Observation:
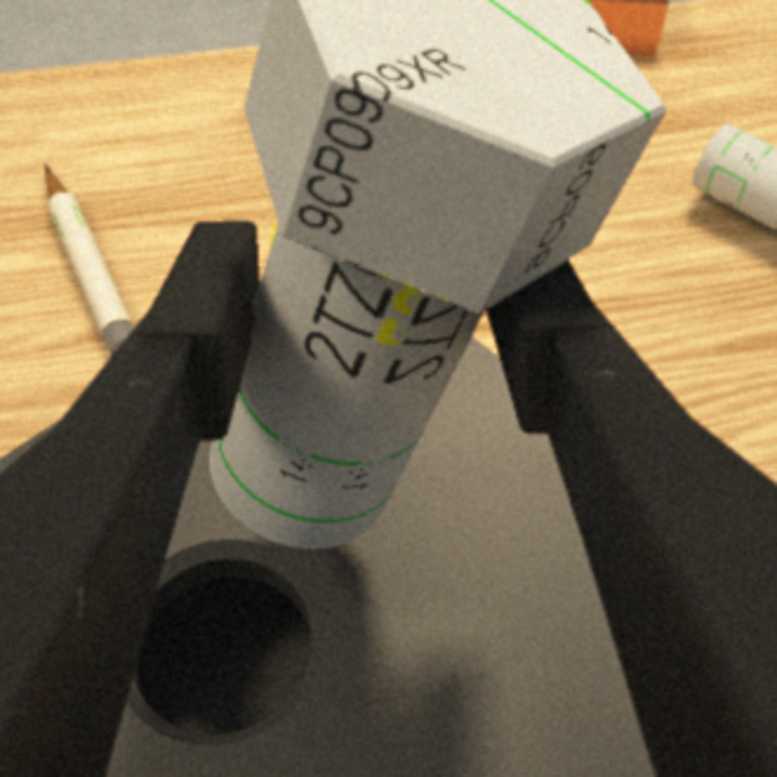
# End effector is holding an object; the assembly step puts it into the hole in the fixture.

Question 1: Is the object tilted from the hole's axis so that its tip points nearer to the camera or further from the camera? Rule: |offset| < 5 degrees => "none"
none

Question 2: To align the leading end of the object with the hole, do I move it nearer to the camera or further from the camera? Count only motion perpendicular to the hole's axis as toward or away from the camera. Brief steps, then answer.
Tip at (301, 467), hole at (220, 635)
Gap along the axis ≈ 18.1 mm
Pushed straight in, it lands at (307, 535)
Its miss has a component of 81.5 px further from the camera
Scale that way ≈ 6.7 px/mm
Offset = 81.5 / 6.7 = 12.2 mm
Answer: Nearer

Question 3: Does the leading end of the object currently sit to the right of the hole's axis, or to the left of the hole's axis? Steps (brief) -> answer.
Tip at (301, 467), hole at (220, 635)
Gap along the axis ≈ 18.1 mm
Pushed straight in, it lands at (307, 535)
Its miss has a component of 100.8 px to the right
Scale that way ≈ 7.33 px/mm
Offset = 100.8 / 7.33 = 13.8 mm
Answer: Right

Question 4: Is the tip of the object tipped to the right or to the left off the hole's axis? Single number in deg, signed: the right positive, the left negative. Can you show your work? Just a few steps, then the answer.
Tip at (301, 467)
50 mm back along its center line: (419, 172)
If it were straight, that would be at (278, 188)
The difference has a component of 146.4 px to the right
At about 10.15 px/mm, that's 146.4 / 10.15 = 14.4 mm
Its rear end leans asin(14.4 / 50) = 17° that way, so its tip points to the left
Answer: -17
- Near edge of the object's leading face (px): (318, 548)
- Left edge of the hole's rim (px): (128, 654)
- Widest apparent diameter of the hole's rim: 190 px
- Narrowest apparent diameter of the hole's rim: 170 px
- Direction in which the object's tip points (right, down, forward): [-0.29, 0.71, 0.64]
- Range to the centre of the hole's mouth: 15.2 cm
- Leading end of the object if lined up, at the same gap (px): (205, 573)
